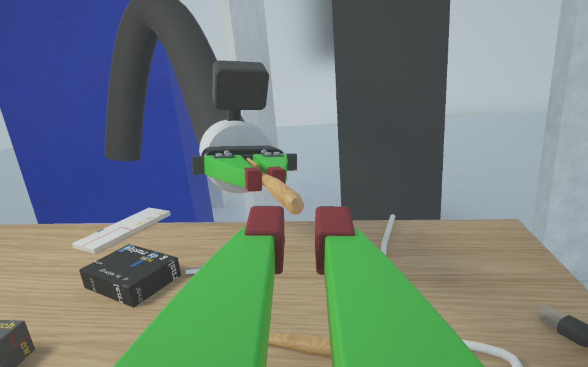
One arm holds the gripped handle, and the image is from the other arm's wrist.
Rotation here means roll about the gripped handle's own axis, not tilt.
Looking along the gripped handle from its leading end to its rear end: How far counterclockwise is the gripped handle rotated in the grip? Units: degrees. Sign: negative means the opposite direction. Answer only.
24.7
